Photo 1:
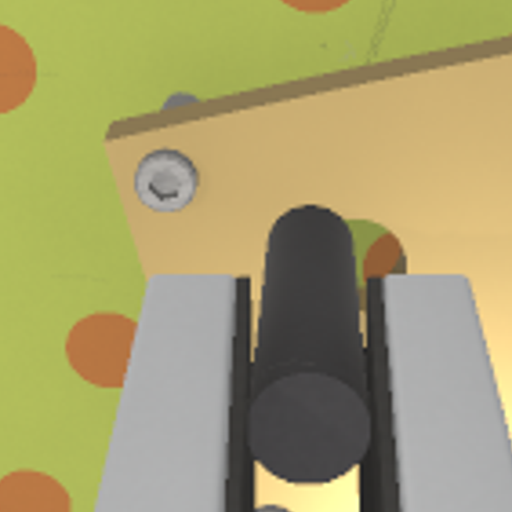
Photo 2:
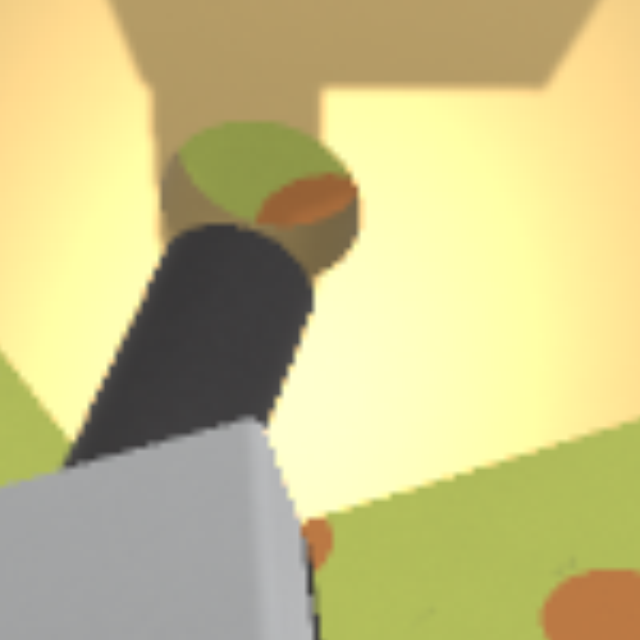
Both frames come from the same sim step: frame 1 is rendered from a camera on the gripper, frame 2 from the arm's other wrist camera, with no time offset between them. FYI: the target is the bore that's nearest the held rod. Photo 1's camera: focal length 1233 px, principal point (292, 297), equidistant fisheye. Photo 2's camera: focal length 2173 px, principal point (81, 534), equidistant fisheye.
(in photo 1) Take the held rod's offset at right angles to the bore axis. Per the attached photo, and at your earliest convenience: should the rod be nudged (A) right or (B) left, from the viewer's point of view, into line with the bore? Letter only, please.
A
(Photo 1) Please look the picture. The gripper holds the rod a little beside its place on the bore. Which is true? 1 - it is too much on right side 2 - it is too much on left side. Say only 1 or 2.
2
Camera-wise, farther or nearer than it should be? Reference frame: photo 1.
Nearer
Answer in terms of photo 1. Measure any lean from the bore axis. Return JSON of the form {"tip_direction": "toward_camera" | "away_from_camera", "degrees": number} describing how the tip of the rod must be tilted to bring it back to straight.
{"tip_direction": "toward_camera", "degrees": 8.0}
